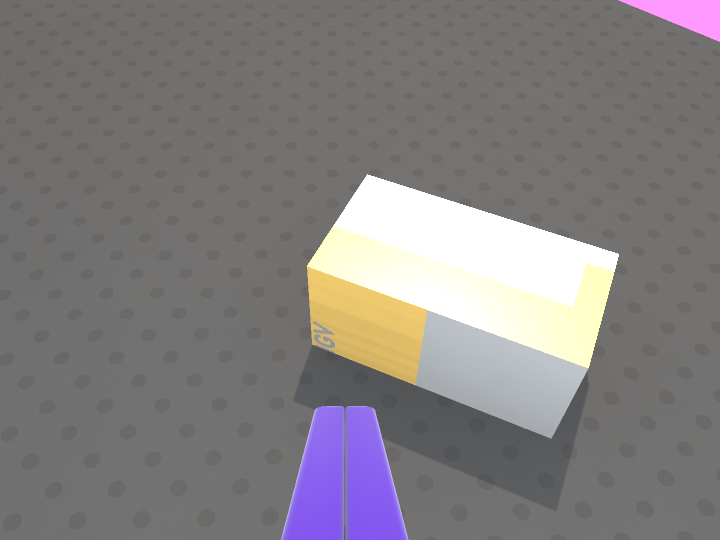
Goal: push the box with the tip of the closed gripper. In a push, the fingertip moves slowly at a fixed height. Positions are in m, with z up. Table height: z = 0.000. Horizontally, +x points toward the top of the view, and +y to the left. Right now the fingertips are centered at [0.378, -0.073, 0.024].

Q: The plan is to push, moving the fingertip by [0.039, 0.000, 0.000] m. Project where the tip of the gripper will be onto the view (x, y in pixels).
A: [345, 262]

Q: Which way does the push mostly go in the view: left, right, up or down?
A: up

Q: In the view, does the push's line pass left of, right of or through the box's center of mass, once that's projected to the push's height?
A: Left of it

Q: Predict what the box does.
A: It slides, and turns clockwise by about 20° (seen from above).
